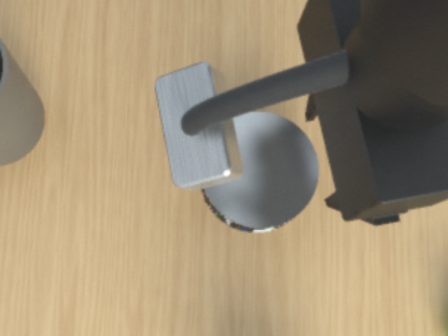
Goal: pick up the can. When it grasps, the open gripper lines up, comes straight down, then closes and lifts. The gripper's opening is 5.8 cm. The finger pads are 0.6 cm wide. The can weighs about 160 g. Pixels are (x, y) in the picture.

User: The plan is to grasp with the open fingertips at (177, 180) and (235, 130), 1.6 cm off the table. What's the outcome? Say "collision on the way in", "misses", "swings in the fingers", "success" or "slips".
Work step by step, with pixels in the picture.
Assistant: Way in: a finger hits the can at (236, 120).
Answer: collision on the way in
